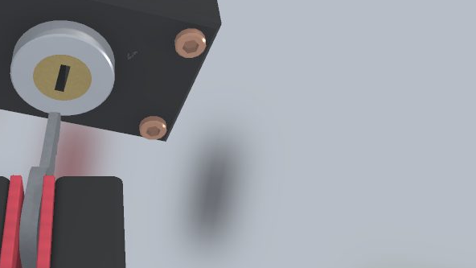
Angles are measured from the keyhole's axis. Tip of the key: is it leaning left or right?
Right.
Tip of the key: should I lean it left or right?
Left.
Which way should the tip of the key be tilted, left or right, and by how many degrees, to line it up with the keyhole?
Left, 3 degrees
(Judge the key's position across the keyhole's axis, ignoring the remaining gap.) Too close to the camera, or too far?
Too far.
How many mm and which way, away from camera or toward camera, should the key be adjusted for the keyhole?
0.9 mm toward the camera.
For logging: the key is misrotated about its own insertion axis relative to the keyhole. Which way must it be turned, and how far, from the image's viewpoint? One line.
clockwise 14 degrees
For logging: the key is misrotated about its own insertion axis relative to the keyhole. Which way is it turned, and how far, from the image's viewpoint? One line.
counterclockwise 14 degrees
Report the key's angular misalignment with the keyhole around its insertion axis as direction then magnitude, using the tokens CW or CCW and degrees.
CCW 14
